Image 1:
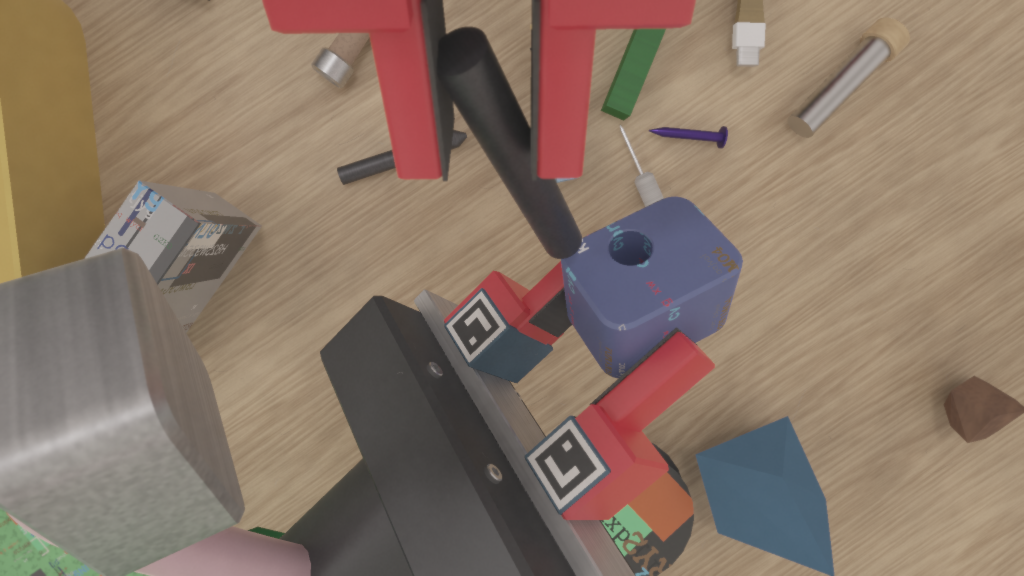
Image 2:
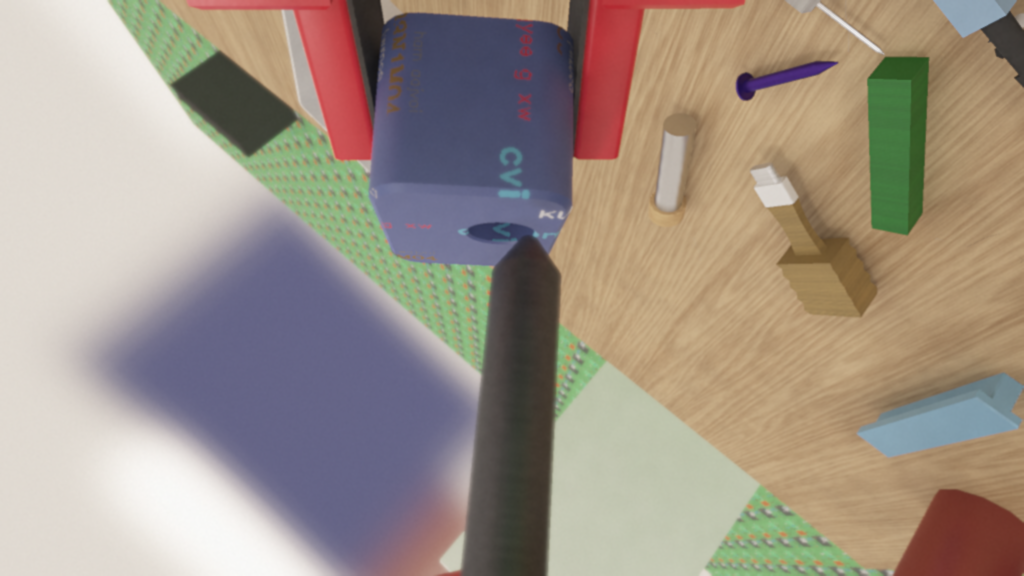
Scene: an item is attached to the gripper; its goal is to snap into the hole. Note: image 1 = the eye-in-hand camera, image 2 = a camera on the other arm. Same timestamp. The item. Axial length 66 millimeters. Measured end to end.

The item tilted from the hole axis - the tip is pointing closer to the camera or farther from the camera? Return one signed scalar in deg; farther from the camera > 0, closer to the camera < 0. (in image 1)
+10
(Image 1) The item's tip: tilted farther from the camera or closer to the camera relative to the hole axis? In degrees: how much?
farther, 10°
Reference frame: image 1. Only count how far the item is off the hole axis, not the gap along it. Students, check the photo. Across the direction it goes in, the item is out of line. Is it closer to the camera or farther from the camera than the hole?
Closer
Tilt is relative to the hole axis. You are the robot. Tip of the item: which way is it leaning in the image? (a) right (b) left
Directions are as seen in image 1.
a
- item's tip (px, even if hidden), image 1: (568, 251)
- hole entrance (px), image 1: (630, 246)
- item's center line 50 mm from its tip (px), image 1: (496, 120)
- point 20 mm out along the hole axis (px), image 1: (632, 191)
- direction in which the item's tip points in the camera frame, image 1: [0.33, 0.38, 0.86]
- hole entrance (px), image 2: (501, 234)
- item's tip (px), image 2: (529, 239)
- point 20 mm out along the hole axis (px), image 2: (496, 360)
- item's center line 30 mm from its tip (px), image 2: (511, 472)
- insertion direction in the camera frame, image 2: [0.03, -0.97, 0.22]
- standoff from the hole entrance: 5.5 mm
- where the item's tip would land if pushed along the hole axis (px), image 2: (530, 200)
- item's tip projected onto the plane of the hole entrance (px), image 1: (570, 265)
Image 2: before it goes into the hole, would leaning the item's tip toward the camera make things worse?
no
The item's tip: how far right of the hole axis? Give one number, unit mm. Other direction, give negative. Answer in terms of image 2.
+4.1
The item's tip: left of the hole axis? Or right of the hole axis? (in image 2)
right
